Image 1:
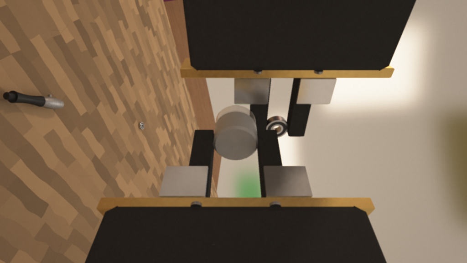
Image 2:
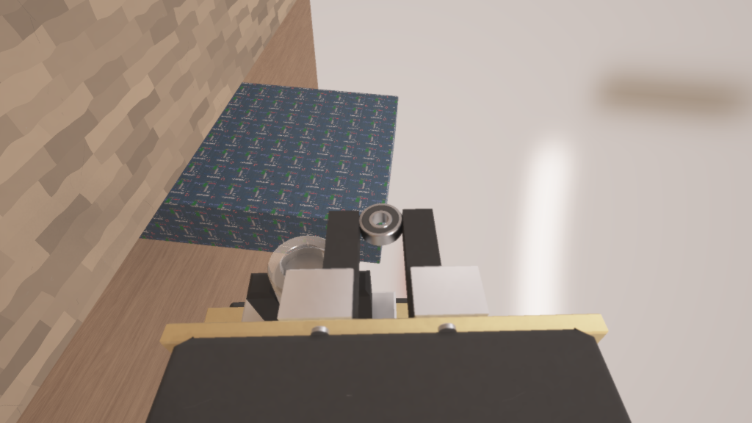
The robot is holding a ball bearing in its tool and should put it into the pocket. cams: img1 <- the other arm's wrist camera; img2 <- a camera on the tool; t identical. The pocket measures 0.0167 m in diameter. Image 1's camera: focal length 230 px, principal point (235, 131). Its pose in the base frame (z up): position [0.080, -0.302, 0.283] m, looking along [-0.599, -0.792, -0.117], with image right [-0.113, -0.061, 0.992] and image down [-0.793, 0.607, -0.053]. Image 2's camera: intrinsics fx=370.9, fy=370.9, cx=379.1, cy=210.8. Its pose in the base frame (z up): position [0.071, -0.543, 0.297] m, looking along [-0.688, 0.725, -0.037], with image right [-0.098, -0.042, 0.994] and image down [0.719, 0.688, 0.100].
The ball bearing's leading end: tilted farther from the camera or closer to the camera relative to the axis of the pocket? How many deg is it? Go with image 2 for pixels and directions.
Farther, 1 deg
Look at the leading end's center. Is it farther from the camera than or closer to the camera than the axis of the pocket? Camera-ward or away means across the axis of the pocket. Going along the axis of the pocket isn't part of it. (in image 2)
Farther
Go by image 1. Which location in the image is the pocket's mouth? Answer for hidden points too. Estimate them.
(235, 122)
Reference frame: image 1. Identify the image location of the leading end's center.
(276, 129)
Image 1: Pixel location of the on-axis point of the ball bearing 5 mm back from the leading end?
(275, 125)
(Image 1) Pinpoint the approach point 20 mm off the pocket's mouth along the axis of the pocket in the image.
(235, 106)
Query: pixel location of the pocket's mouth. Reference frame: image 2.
(303, 262)
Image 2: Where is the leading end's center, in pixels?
(381, 228)
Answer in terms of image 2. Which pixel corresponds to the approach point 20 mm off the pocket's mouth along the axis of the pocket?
(293, 226)
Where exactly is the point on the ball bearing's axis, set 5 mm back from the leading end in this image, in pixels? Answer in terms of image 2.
(380, 219)
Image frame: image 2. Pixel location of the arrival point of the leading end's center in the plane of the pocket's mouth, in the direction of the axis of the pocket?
(381, 238)
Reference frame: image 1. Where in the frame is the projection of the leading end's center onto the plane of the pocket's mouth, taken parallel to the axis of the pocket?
(278, 134)
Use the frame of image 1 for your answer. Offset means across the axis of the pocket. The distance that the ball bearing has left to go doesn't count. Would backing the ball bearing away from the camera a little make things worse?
Yes
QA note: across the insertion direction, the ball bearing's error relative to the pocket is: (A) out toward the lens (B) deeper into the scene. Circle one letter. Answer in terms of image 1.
B
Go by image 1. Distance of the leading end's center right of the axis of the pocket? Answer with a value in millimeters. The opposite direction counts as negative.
27.6
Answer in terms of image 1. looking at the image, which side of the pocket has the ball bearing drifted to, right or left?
right
